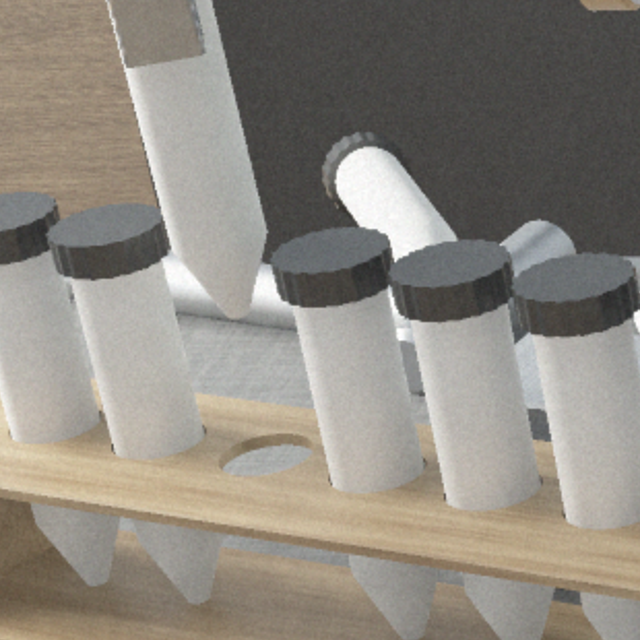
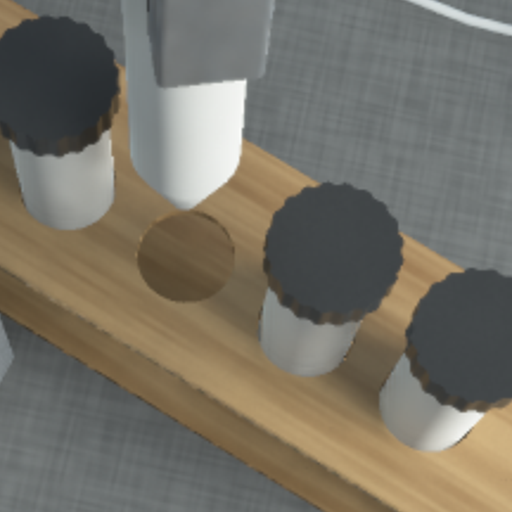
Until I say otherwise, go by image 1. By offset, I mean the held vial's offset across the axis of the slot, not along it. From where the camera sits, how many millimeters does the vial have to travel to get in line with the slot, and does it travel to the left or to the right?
0.8 mm, to the left

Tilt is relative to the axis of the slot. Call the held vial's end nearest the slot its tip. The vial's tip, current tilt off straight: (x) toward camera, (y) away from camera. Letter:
y

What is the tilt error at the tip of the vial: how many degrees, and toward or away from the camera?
8° away from the camera
